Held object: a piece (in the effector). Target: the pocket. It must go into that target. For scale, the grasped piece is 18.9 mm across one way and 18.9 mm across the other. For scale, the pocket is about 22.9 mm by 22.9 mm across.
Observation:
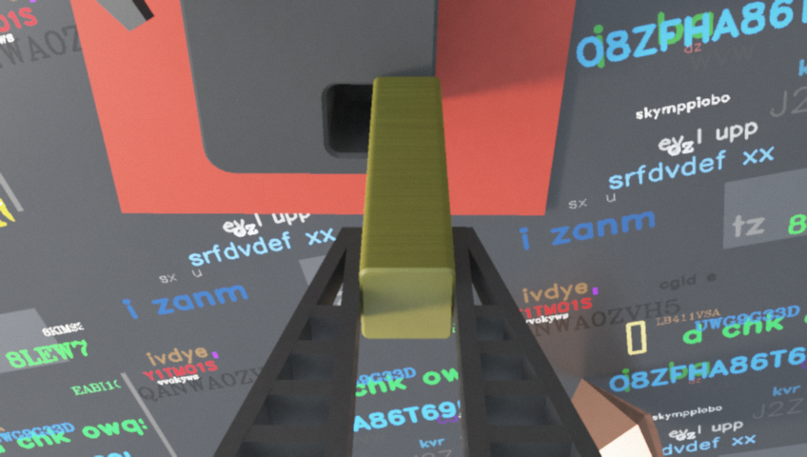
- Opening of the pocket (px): (366, 121)
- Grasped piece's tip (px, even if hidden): (407, 105)
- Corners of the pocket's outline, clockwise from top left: (325, 85), (405, 86), (404, 155), (328, 154)
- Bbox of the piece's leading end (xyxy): [375, 77, 438, 132]
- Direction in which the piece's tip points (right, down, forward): [0.01, -0.59, 0.81]

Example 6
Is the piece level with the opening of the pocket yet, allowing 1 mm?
Yes
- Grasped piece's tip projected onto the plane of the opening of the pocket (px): (407, 105)

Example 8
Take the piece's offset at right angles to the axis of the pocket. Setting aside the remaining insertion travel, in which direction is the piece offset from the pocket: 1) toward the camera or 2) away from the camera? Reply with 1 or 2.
1

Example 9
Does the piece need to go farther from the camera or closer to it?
Farther from the camera, by 6 mm.

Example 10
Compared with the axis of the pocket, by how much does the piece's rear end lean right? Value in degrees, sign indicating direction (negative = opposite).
-0.8

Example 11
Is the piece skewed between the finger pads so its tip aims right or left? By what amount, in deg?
0.0°

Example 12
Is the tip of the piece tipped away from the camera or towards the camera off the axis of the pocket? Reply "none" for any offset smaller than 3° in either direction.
none
